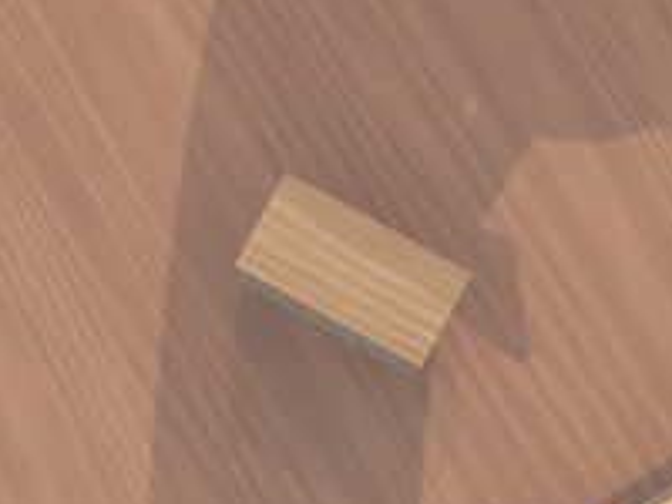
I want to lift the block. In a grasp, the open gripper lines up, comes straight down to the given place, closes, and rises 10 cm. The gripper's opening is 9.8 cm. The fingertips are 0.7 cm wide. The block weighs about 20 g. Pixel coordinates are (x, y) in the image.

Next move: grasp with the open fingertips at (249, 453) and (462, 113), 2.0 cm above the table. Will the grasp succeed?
Yes
